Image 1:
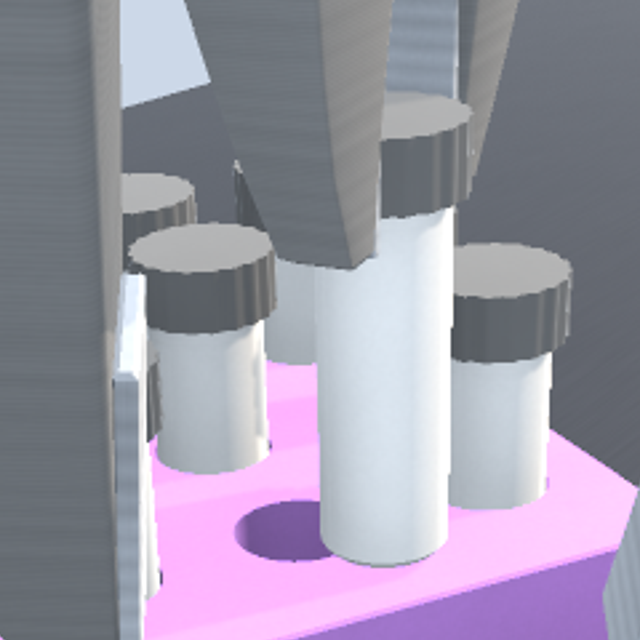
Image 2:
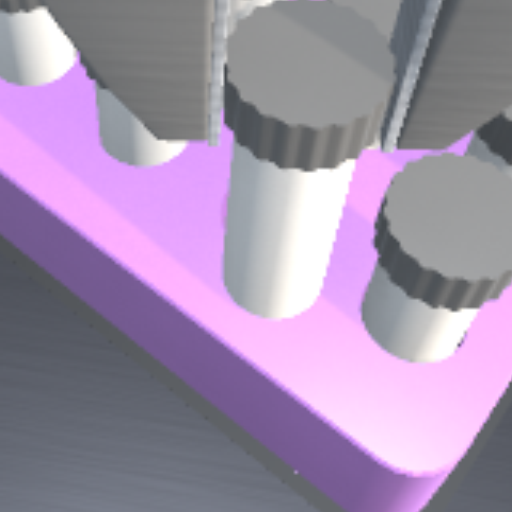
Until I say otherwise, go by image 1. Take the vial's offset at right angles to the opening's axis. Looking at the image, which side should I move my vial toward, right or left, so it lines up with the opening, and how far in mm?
Left, 10.6 mm
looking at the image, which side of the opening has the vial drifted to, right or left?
right
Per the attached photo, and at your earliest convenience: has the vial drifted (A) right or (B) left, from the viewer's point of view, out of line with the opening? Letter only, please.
A
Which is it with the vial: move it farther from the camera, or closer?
Move it farther from the camera, 5.3 mm.
